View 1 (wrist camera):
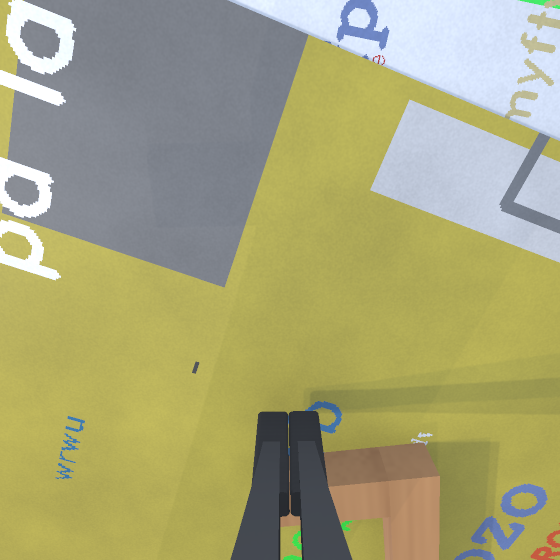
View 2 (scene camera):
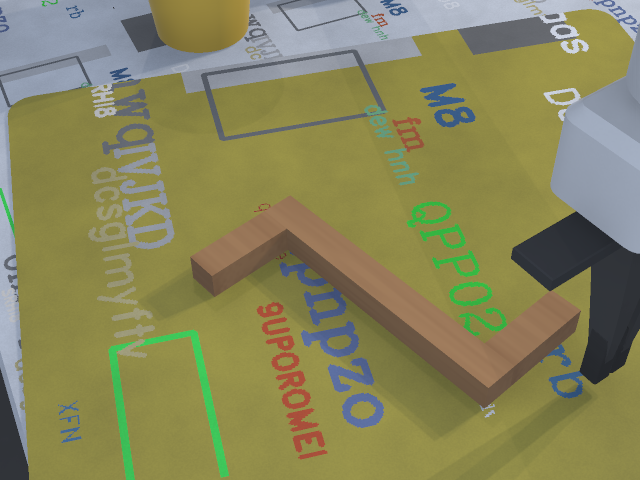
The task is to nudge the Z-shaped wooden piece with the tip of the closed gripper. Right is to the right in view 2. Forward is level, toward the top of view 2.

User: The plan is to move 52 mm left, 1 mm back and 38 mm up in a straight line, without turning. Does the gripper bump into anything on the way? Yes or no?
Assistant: No
